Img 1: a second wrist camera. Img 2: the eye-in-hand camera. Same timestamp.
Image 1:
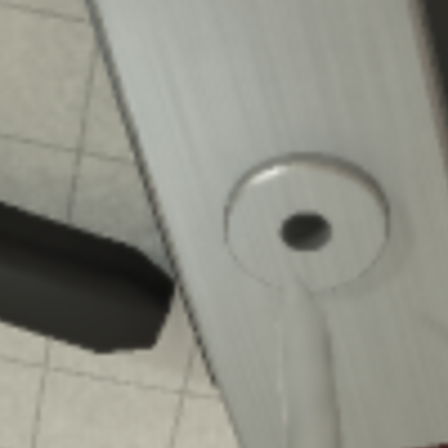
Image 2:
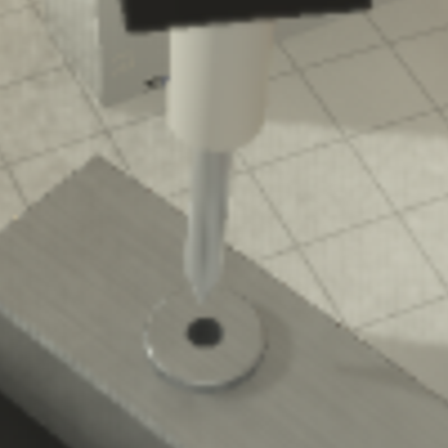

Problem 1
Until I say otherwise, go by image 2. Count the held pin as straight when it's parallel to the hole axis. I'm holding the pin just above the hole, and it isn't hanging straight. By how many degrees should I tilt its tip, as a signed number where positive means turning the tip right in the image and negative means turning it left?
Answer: 3°
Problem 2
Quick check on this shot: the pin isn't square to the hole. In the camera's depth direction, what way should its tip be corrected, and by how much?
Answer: Away from the camera, 2°
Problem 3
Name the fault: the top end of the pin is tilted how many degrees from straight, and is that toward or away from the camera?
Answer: 2 degrees away from the camera
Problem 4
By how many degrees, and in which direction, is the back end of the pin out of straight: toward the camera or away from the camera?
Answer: 2°, away from the camera
